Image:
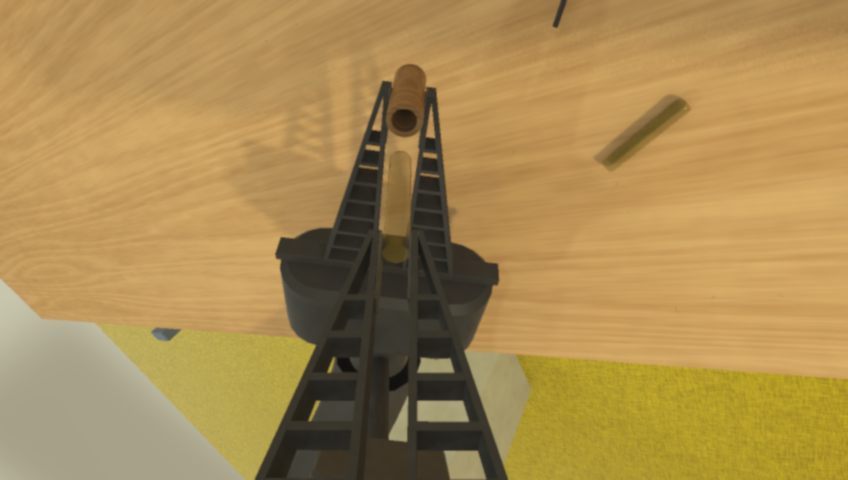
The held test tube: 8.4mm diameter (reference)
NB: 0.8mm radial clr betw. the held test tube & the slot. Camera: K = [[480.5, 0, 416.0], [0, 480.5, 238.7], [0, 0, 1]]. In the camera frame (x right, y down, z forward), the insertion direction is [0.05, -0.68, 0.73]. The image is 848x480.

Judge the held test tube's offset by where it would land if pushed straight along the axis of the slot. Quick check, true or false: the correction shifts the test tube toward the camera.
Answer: True
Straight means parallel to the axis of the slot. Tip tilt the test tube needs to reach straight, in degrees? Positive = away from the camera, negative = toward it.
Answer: +2°
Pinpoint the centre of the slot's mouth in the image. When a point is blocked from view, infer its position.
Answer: (404, 121)
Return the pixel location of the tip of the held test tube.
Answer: (400, 158)
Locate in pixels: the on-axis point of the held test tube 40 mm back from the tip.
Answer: (396, 233)
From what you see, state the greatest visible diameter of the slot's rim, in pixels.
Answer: 26 px
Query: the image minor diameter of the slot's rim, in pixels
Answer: 23 px
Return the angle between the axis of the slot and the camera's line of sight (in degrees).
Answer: 30°
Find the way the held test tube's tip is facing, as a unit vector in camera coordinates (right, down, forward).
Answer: [0.01, -0.72, 0.70]
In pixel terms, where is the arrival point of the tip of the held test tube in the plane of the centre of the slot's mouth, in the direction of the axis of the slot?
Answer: (402, 142)
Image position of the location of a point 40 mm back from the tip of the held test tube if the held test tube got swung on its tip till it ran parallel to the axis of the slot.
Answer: (390, 228)
